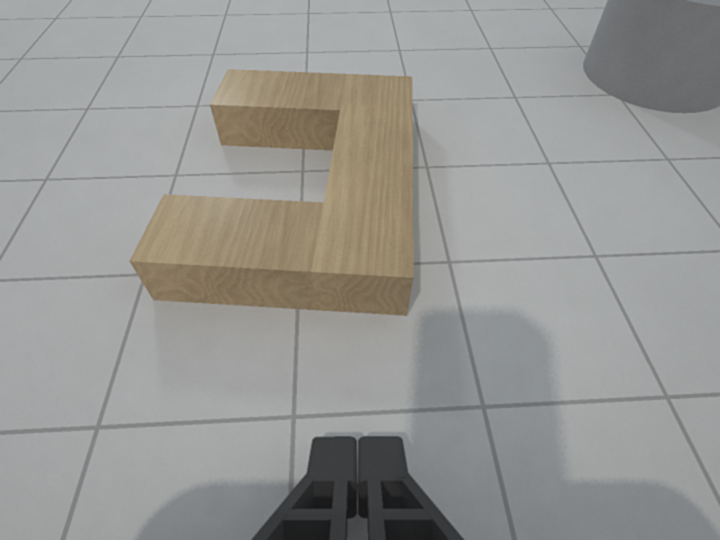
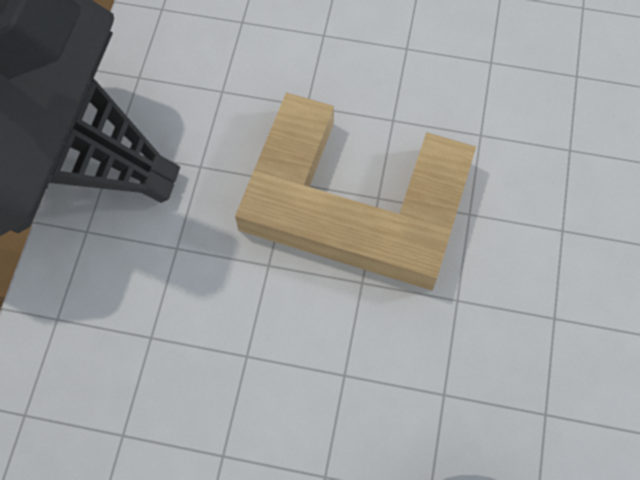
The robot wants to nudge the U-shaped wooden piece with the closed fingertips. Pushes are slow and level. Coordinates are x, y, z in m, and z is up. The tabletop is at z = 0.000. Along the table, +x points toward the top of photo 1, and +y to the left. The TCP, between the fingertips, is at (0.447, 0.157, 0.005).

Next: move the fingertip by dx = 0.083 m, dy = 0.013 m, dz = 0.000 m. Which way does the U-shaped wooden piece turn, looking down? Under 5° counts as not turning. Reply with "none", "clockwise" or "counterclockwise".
none

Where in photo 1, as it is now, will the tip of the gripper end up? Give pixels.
(321, 209)

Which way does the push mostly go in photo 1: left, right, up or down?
up

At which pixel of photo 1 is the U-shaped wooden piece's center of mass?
(319, 172)
